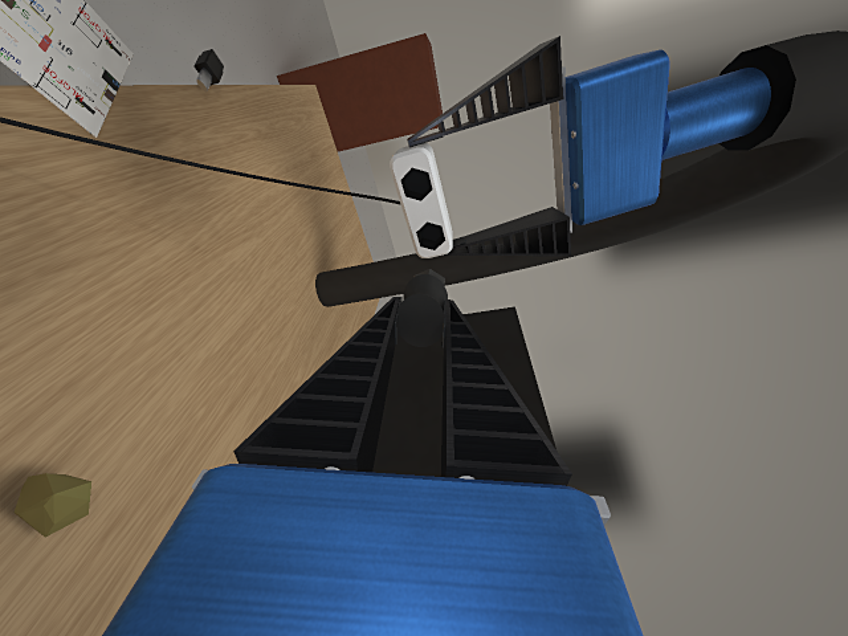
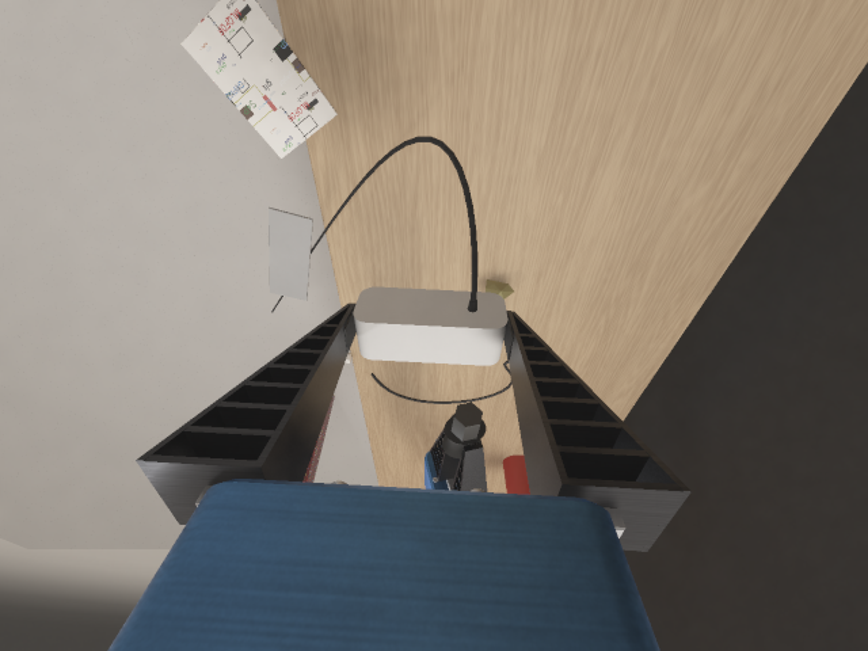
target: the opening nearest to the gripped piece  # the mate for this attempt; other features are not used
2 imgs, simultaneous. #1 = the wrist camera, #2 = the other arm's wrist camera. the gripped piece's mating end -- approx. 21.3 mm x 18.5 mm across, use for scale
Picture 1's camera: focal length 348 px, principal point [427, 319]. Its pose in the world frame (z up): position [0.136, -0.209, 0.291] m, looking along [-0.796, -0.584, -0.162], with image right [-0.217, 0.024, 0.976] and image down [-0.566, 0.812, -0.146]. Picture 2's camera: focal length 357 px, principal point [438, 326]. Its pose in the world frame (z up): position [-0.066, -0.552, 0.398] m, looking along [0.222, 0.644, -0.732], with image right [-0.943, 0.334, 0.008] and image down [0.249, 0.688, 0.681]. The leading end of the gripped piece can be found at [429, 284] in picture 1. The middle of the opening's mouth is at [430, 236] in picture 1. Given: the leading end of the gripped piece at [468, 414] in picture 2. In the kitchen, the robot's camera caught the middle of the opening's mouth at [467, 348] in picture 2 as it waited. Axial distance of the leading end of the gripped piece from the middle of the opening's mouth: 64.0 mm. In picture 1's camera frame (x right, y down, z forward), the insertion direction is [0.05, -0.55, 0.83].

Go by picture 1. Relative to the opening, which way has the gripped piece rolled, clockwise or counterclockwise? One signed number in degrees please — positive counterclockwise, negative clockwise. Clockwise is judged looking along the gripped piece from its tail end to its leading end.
-17
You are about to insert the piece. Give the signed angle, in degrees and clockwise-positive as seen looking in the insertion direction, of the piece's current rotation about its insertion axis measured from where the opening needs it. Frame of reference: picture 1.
+17°
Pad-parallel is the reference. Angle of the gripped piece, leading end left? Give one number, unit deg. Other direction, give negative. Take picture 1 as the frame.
-4
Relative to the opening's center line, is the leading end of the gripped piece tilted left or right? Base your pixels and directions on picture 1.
right
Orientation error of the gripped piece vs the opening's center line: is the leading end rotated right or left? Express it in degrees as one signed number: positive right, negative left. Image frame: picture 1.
4
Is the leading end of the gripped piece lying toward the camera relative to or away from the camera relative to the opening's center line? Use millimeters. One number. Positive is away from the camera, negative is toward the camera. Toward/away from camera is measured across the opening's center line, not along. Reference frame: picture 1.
6
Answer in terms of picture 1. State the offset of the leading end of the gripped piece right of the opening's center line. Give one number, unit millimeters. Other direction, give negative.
2
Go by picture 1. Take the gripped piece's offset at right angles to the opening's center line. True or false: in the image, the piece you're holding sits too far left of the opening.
False
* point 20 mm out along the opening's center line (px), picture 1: [429, 246]
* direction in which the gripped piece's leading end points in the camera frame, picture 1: [0.11, -0.53, 0.84]
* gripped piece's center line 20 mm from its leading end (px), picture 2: [465, 428]
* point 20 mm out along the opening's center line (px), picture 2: [464, 371]
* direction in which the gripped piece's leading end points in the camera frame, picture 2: [0.07, -0.70, -0.71]
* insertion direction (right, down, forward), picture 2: [0.03, -0.74, -0.67]
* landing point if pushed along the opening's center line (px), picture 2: [478, 349]
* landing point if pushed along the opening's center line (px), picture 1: [433, 244]
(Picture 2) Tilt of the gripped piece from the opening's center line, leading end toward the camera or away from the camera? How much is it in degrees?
toward, 3°
